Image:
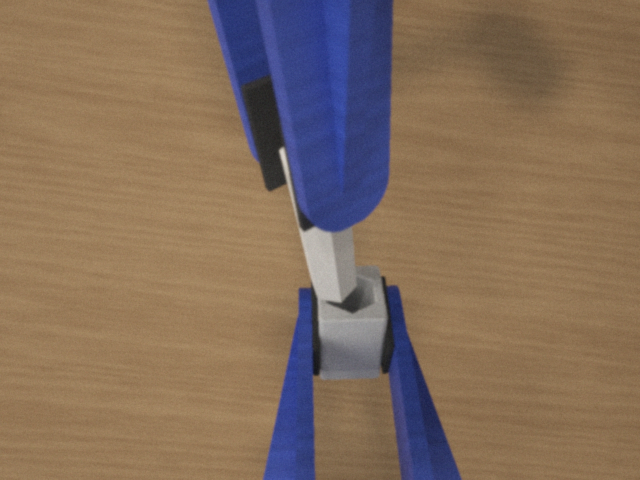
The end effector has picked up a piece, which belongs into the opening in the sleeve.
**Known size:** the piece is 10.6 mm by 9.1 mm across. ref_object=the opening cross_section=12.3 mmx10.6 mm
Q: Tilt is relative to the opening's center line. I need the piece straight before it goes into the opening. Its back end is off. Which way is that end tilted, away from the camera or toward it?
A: Toward the camera.
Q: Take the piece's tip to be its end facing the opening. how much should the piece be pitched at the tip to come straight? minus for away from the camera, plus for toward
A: +16°
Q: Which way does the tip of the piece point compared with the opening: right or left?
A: Right
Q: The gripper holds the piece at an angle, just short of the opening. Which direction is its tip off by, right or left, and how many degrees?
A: Right, 4 degrees
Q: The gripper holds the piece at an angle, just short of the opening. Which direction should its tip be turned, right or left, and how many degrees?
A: Left, 4 degrees
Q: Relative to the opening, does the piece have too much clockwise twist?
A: No.
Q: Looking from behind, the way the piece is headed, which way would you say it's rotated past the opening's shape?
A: Counterclockwise.
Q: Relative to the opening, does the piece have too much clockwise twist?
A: No.
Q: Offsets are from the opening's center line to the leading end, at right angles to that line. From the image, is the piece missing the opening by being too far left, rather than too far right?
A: Yes
